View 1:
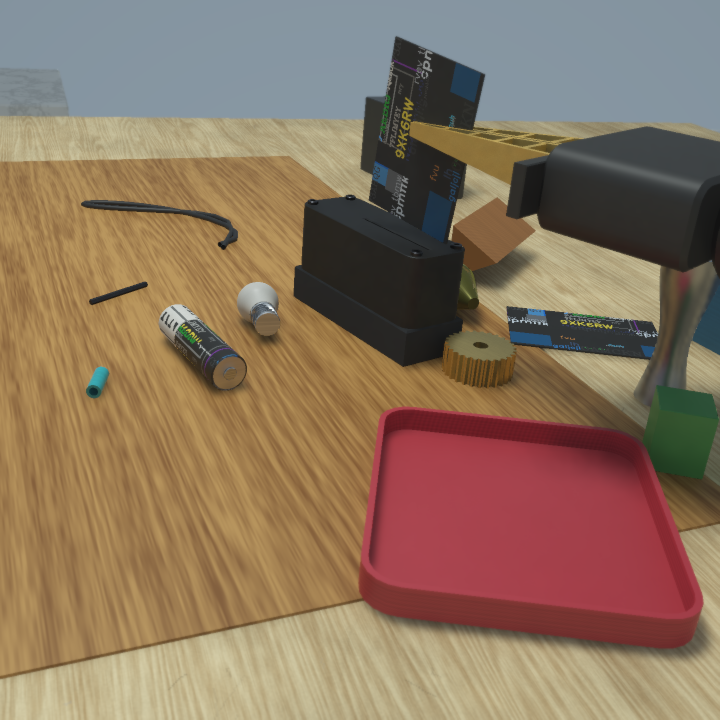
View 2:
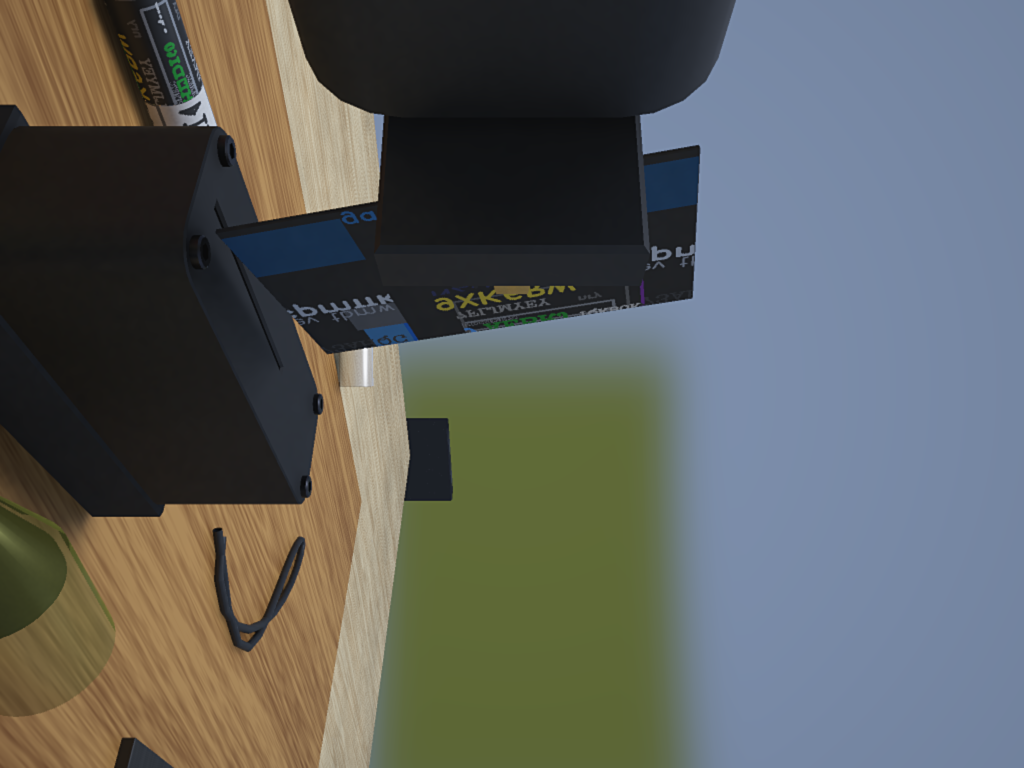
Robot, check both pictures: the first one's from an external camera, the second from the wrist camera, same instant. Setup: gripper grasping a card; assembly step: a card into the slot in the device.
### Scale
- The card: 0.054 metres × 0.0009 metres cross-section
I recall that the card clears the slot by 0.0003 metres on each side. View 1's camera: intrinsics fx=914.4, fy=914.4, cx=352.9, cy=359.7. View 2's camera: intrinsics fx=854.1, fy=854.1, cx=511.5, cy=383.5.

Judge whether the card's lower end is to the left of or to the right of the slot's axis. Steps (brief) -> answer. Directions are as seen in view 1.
Tip at [406, 221], slot at [395, 233]
Gap along the axis ≈ 6.7 mm
Pushed straight in, it lands at [405, 234]
Its miss has a component of 9.4 px to the right
Scale that way ≈ 1.94 px/mm
Offset = 9.4 / 1.94 = 4.8 mm
Final answer: Right
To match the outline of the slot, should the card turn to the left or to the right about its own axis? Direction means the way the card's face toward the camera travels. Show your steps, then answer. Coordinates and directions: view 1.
Across its tip, its midline runs from [370, 201] to [444, 243]
Matched to the slot, that would run from [377, 199] to [437, 245]
So it's rolled about 11° to the right
Final answer: Left
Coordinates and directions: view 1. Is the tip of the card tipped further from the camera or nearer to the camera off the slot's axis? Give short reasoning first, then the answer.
If it were straight, the card would be seen about 73° from end-on
It's seen about 63° from end-on
Its back end leans 73 - 63 = 10° nearer to the camera, so its tip points further from the camera
Final answer: Further
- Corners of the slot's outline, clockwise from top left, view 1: [364, 218], [366, 218], [430, 248], [427, 249]
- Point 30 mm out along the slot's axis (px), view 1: [401, 175]
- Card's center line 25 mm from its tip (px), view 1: [415, 177]
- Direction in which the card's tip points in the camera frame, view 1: [-0.14, 0.80, 0.58]
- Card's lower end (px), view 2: [278, 300]
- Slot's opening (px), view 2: [253, 298]
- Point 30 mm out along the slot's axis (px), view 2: [393, 298]
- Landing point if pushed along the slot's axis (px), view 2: [246, 300]
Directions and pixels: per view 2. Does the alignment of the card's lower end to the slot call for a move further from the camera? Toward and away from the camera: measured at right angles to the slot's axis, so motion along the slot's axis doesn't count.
Yes
